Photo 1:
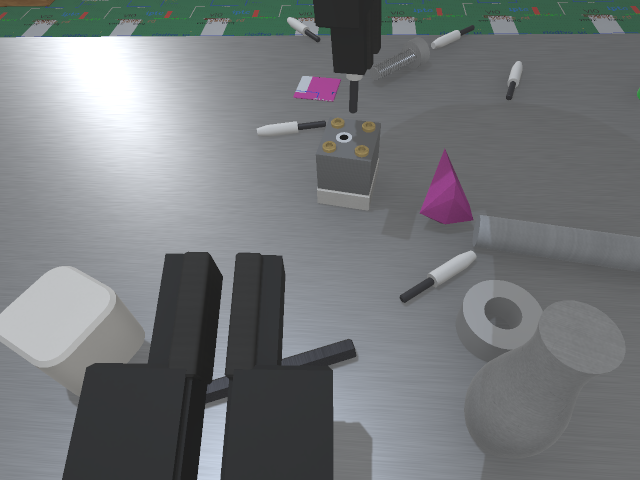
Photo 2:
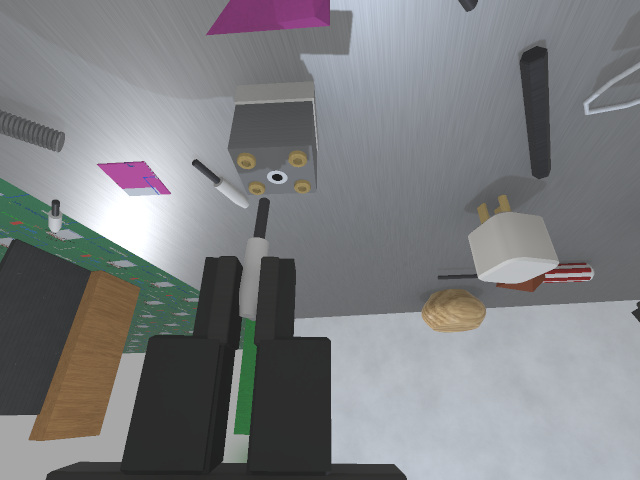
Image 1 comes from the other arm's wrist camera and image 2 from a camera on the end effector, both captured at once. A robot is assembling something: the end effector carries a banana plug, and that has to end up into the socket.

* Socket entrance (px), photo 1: (344, 137)
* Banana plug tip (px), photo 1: (353, 111)
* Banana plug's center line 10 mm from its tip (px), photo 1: (353, 92)
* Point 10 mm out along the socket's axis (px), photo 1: (344, 120)
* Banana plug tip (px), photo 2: (264, 199)
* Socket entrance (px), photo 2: (277, 177)
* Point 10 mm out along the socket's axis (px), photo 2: (275, 197)
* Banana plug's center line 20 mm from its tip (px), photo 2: (257, 247)
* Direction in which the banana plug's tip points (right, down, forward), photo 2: [0.04, -0.89, 0.46]
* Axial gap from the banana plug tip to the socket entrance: 13 mm
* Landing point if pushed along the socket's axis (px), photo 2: (267, 171)
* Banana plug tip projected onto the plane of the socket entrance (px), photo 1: (352, 134)

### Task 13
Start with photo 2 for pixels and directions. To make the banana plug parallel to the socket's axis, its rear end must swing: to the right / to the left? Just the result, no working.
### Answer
Right

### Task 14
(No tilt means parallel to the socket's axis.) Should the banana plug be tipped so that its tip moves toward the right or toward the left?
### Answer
Its tip should move toward the left.

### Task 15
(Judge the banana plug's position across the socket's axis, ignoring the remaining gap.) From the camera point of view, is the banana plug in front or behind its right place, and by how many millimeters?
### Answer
In front, 3 mm

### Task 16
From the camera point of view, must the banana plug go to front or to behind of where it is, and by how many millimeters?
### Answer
To behind, 3 mm
